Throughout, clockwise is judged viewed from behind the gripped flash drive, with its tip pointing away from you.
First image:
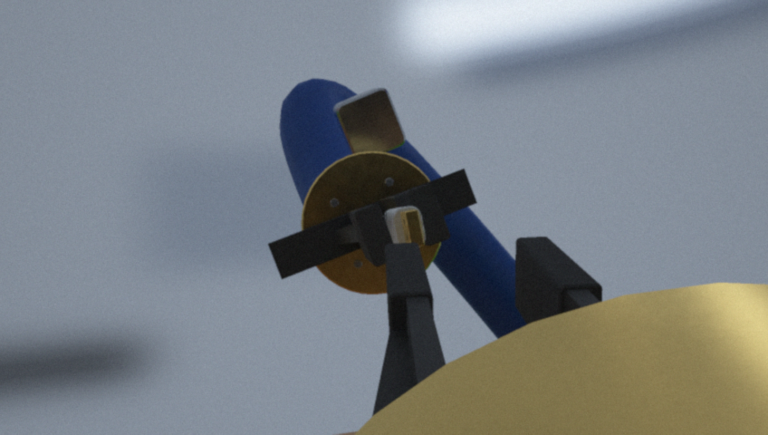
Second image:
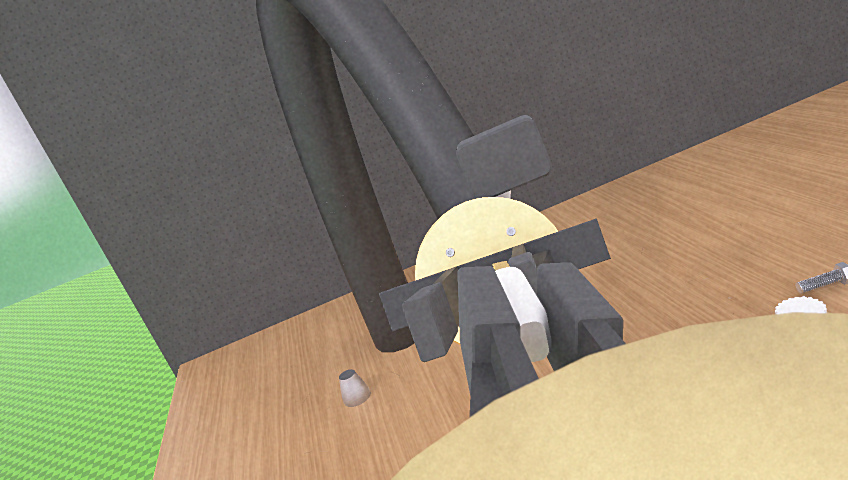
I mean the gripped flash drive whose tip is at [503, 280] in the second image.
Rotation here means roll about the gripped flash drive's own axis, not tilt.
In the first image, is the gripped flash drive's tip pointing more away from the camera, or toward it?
toward

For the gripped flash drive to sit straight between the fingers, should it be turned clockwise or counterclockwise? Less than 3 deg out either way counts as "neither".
clockwise
